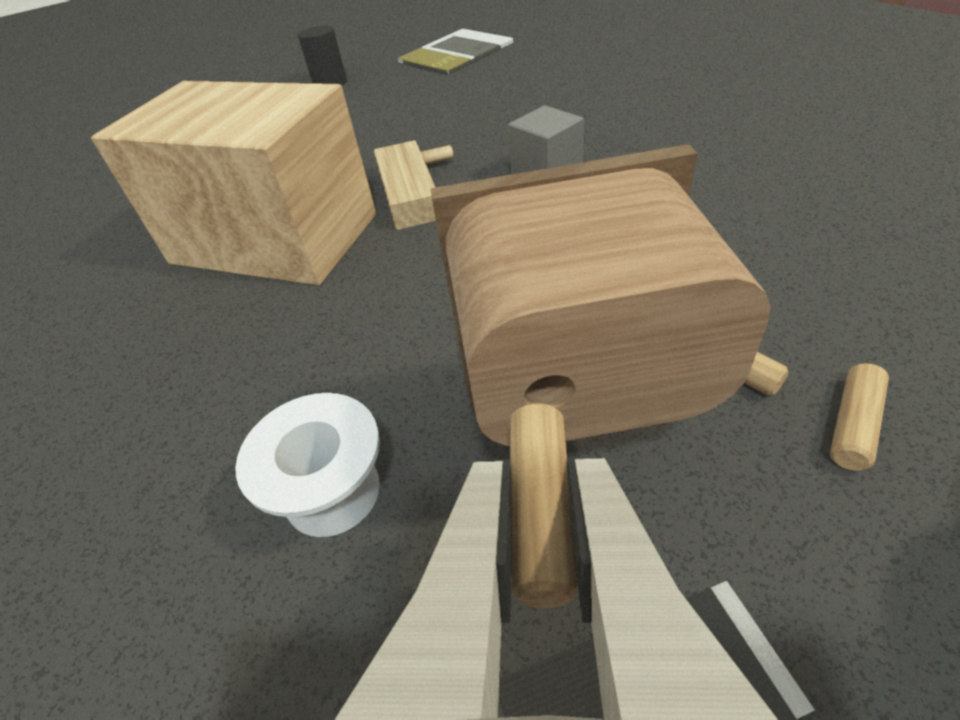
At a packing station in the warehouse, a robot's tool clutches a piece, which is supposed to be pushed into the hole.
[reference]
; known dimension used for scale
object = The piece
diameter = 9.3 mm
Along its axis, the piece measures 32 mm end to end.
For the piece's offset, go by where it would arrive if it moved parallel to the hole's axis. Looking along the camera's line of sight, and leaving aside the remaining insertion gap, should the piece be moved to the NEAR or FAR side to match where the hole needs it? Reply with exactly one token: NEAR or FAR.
FAR
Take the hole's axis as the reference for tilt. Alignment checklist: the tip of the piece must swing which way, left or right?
left
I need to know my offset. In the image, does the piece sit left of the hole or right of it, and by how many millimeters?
Left of it, 3 mm
